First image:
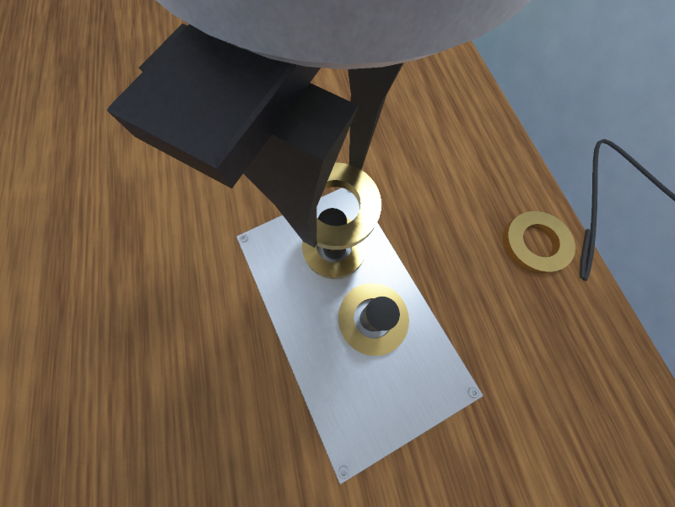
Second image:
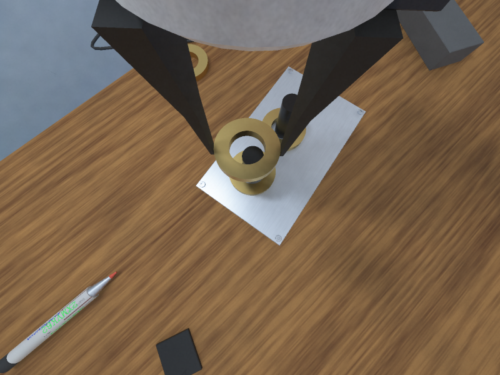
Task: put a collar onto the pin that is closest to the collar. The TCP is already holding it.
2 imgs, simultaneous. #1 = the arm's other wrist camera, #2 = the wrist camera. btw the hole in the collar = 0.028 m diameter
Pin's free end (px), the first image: [332, 221]
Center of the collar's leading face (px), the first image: [335, 208]
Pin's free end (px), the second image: [252, 156]
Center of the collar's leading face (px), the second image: [247, 151]
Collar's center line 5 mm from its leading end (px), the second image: [247, 148]
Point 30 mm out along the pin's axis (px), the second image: [253, 140]
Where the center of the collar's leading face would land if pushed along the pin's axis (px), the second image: [247, 155]
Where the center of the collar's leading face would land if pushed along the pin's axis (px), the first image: [336, 215]
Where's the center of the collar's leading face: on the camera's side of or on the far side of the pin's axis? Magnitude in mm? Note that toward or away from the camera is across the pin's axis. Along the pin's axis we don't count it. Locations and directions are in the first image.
4.0 mm to the far side
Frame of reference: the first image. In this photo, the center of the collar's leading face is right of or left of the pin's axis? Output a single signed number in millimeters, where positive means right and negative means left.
2.6
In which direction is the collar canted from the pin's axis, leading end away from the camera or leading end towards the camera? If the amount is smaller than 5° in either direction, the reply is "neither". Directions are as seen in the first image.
neither
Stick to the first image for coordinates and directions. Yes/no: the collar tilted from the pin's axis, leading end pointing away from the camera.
Yes
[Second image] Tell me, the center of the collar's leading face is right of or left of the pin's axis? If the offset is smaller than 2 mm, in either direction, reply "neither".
Left
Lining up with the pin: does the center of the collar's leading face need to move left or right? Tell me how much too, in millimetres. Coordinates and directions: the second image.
4.8 mm right
